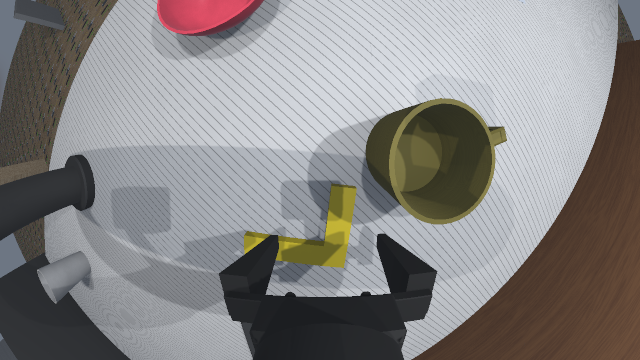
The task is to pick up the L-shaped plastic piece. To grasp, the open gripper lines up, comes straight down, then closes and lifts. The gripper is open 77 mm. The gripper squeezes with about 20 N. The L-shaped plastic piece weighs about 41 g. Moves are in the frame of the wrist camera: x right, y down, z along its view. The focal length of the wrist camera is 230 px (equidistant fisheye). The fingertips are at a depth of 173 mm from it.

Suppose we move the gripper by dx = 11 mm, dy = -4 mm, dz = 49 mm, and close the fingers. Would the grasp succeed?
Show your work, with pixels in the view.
Open fingertips: [297, 225] and [375, 223]
Their height above the table: 7 mm
Way in: clear.
The fingers overlap it by 5 mm from their tips.
Width at the pads: 24 mm
Once gripped, the pads press on it about 5° from head-on.
Weight: about 41 g
Center of mass: [310, 238], 33 mm horizontally from the middle of where it's gripped
The pads can hold that.
Answer: Yes

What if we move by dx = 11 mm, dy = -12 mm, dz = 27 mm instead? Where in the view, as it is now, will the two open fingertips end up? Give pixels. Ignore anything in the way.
[295, 220] and [381, 219]

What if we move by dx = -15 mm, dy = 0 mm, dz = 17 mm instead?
[265, 235] and [354, 235]

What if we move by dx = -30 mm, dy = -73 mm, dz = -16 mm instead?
[234, 146] and [340, 142]
